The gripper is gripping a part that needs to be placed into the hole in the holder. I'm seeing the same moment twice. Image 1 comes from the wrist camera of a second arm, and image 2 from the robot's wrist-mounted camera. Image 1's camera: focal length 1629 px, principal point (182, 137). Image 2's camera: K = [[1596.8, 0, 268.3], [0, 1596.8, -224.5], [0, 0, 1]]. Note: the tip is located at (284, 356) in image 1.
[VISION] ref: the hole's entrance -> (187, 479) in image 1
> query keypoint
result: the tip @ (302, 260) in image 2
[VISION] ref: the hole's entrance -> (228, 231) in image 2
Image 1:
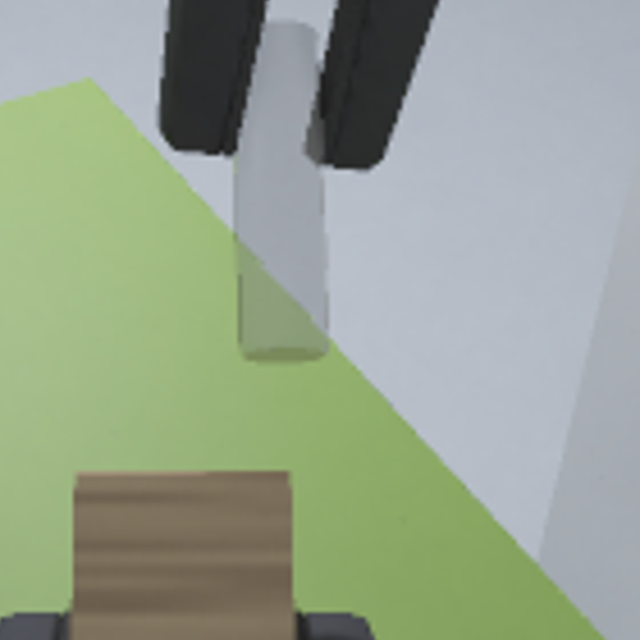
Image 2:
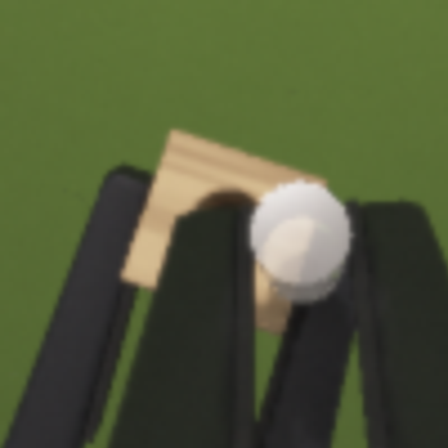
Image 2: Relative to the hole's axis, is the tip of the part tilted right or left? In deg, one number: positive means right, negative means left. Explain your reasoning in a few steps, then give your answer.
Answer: Tip at (302, 260)
30 mm back along its center line: (301, 237)
If it were straight, that would be at (302, 242)
The difference has a component of 1.8 px left
At about 10.55 px/mm, that's 1.8 / 10.55 = 0.2 mm
Its back end leans asin(0.2 / 30) = 0° that way
Answer: 0

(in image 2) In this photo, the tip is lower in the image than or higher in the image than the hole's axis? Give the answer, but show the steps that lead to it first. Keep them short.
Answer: Tip at (302, 260), hole at (228, 231)
Gap along the axis ≈ 12.0 mm
Pushed straight in, it lands at (301, 266)
Its miss has a component of 35.2 px toward the bottom of the picture
Scale that way ≈ 8.68 px/mm
Offset = 35.2 / 8.68 = 4.1 mm
Answer: Lower
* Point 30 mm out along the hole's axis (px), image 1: (187, 186)
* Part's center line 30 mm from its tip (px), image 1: (275, 74)
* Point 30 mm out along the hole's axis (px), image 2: (216, 209)
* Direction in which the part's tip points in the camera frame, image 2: [0.02, 0.36, 0.93]
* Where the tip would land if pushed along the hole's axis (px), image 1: (286, 478)
